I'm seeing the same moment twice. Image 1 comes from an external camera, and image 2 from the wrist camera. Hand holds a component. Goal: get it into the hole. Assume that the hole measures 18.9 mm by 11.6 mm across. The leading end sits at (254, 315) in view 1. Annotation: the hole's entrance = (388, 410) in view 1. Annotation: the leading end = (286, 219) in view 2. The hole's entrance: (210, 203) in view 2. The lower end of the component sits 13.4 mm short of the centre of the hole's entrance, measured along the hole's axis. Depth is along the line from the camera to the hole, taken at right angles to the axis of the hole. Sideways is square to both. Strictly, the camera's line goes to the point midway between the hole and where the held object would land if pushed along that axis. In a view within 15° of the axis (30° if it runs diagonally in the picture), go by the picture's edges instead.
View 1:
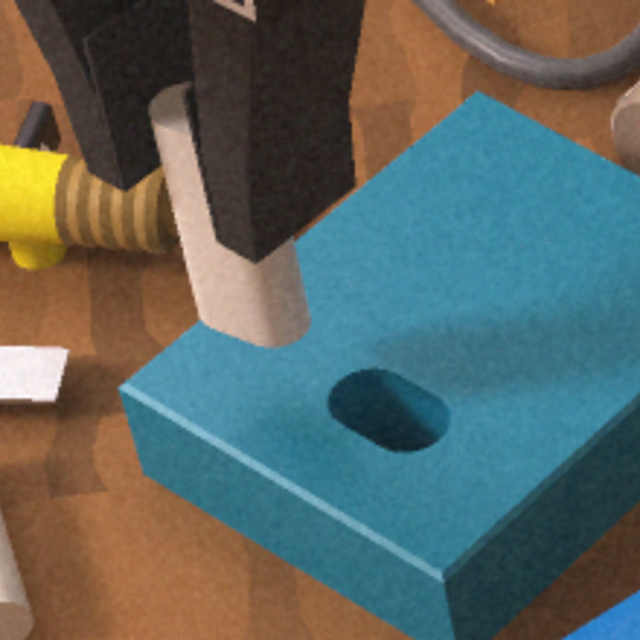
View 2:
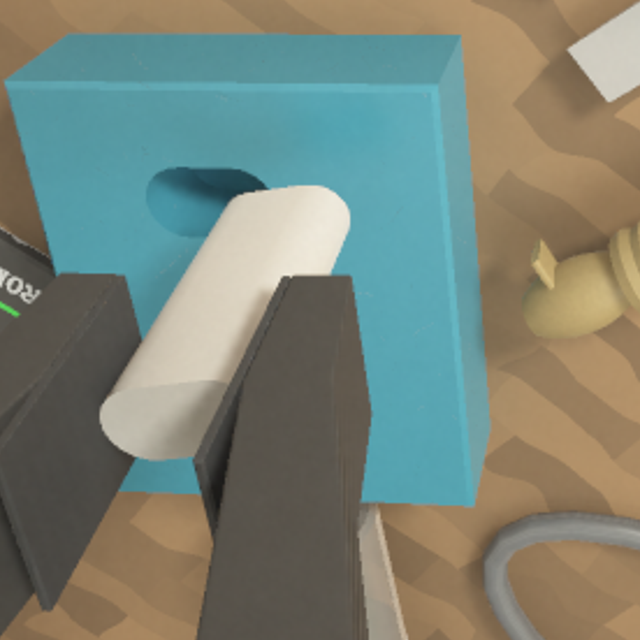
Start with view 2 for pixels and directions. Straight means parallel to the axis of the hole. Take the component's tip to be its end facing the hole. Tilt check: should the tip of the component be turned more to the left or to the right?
right
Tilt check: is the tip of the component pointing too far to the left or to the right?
left
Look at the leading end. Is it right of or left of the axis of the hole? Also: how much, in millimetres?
Right, 10 mm
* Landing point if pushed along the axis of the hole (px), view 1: (271, 385)
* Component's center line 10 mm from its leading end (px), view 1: (241, 259)
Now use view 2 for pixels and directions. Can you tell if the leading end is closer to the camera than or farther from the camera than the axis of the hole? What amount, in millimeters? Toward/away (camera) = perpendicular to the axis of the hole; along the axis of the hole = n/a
Closer, 15 mm
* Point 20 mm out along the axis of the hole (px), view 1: (366, 305)
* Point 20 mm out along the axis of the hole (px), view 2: (147, 287)
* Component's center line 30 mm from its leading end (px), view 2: (199, 387)
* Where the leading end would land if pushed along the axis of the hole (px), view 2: (318, 168)
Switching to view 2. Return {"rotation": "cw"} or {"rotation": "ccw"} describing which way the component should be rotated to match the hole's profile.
{"rotation": "cw"}
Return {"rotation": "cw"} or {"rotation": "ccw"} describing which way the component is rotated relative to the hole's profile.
{"rotation": "ccw"}
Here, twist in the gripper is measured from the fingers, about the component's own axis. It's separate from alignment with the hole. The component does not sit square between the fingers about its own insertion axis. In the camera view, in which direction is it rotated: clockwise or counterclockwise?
Counterclockwise
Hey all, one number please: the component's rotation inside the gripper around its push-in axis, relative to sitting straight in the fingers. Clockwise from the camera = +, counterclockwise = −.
-9°
